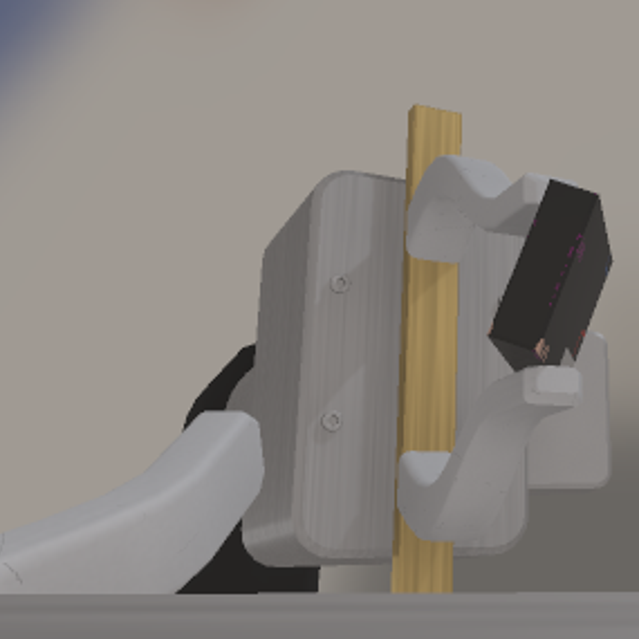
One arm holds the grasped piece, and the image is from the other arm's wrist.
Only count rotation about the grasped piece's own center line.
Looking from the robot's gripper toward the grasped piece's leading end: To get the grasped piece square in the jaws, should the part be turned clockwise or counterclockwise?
Clockwise
